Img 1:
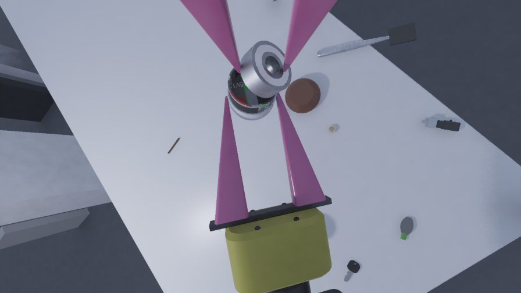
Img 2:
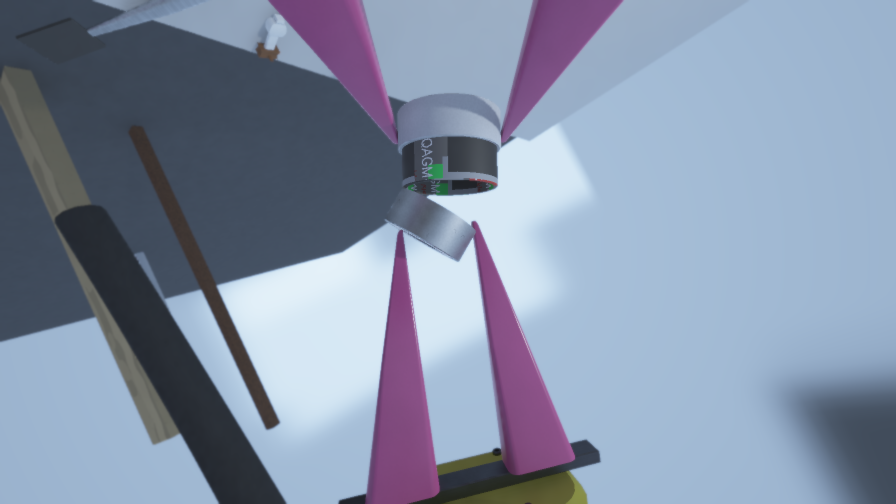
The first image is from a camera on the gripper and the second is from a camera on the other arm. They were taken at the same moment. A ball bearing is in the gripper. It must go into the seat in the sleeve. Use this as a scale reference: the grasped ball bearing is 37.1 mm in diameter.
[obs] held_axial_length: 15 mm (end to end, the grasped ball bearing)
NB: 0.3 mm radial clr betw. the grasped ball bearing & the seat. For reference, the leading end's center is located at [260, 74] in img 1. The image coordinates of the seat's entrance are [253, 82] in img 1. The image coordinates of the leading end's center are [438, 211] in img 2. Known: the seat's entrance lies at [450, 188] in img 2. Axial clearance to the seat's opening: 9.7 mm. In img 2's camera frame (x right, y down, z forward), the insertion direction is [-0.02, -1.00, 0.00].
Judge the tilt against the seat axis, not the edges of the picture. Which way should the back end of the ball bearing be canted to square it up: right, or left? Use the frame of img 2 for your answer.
It should be canted right.
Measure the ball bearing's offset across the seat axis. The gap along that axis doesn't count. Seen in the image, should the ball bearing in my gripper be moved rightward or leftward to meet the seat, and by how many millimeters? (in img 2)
Rightward, 5.3 mm
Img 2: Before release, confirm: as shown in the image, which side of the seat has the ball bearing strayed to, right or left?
Left
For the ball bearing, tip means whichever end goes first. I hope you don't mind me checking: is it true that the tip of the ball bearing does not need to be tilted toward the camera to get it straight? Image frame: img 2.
No
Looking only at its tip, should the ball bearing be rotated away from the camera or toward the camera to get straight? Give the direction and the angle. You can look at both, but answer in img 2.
Toward the camera, 3°
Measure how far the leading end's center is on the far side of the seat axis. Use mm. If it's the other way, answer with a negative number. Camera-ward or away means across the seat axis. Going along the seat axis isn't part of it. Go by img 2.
0.9
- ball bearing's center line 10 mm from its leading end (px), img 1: [268, 68]
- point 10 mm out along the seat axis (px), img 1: [254, 76]
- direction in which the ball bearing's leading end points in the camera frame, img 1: [-0.59, 0.19, 0.78]
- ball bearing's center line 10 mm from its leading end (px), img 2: [427, 231]
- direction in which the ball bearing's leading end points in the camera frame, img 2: [0.49, -0.87, 0.05]
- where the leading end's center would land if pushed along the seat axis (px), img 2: [438, 189]
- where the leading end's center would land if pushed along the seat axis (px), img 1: [259, 80]
